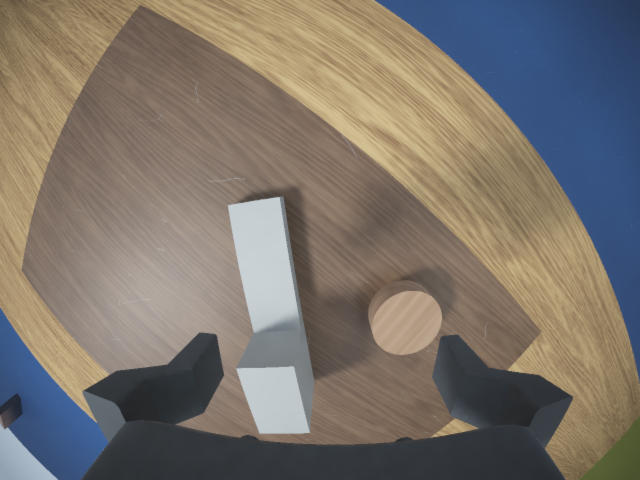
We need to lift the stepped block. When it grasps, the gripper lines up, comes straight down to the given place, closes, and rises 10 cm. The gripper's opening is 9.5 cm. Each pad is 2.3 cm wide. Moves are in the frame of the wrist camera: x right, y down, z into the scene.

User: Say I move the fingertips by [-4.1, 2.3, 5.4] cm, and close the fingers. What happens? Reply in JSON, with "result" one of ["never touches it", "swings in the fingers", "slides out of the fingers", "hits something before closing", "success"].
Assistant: {"result": "success"}

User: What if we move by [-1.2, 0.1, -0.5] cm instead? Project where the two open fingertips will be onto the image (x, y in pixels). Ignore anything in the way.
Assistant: [192, 359] and [415, 367]

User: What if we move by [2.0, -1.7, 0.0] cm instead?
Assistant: [263, 323] and [478, 318]
